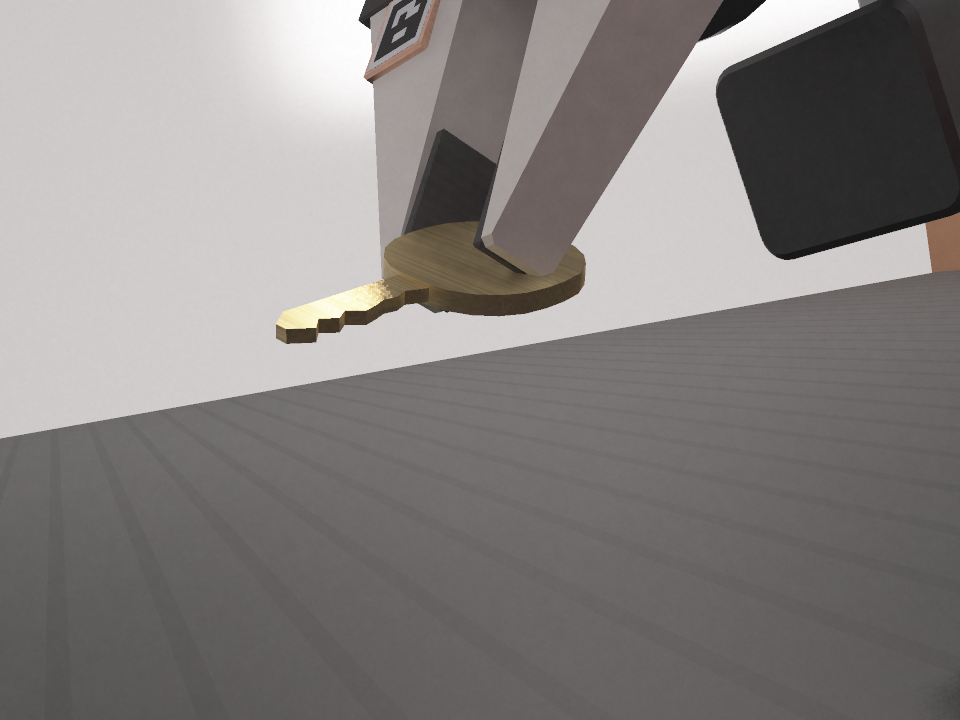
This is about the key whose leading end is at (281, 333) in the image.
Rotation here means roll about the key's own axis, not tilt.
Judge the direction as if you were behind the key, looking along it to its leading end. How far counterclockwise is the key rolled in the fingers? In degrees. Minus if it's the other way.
31
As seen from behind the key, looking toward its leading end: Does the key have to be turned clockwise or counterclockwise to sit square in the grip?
Clockwise
